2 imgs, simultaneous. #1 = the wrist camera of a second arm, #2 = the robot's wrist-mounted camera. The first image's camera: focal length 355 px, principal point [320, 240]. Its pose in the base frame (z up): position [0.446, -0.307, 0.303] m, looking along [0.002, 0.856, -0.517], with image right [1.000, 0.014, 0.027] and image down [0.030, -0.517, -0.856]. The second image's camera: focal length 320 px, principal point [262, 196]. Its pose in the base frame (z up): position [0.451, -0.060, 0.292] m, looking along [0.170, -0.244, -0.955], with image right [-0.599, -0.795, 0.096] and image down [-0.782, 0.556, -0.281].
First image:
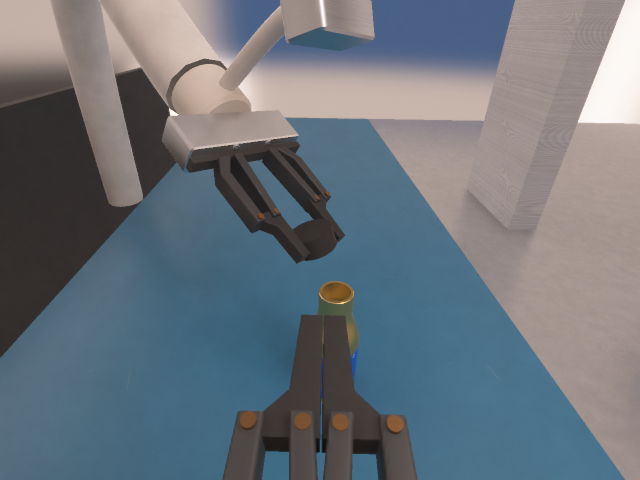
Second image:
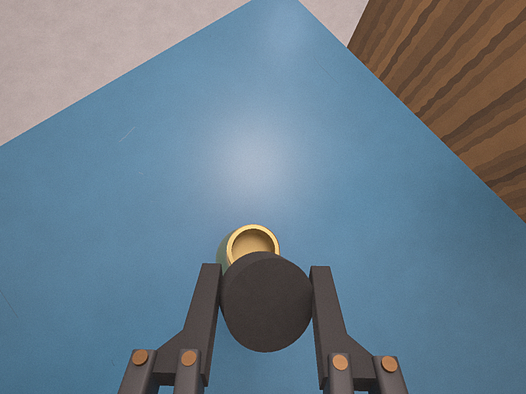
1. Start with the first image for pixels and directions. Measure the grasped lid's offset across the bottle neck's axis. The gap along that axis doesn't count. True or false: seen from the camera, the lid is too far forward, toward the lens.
False
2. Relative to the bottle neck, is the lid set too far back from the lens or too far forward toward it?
Too far back from the lens, 12.1 mm.
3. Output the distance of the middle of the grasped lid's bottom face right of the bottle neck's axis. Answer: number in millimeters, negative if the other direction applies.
-18.1
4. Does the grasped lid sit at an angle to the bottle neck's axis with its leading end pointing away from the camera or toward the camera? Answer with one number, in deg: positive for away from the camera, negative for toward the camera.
-1
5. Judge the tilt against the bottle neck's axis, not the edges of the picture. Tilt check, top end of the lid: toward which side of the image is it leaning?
Left
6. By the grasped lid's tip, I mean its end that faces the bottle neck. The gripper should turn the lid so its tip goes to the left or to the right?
So the tip goes to the left.
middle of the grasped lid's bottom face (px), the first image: [315, 247]
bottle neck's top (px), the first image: [336, 291]
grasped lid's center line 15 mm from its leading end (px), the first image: [310, 231]
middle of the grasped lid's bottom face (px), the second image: [259, 292]
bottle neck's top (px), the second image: [253, 250]
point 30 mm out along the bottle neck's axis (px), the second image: [258, 241]
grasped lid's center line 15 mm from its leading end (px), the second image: [270, 303]
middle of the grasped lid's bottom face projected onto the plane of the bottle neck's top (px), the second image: [254, 292]
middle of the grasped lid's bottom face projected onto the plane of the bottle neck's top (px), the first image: [314, 281]
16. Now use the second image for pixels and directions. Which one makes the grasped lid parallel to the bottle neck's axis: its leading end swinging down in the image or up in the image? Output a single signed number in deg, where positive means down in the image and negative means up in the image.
16
